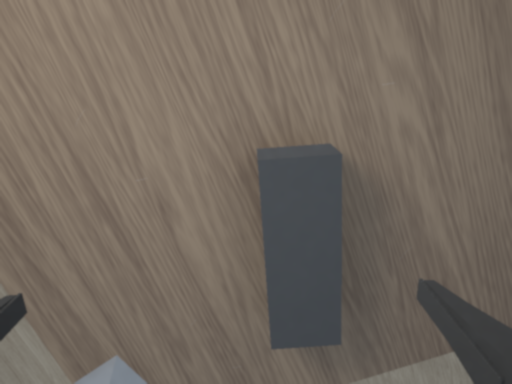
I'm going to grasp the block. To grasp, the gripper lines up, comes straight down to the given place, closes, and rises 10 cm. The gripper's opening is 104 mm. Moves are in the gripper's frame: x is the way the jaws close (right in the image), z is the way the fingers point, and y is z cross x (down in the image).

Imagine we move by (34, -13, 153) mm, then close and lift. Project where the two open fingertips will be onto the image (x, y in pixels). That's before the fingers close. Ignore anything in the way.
(211, 142) and (369, 136)

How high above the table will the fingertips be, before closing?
16 mm

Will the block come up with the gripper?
No.

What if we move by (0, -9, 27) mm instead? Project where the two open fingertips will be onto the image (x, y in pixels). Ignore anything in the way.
(67, 231) and (384, 219)
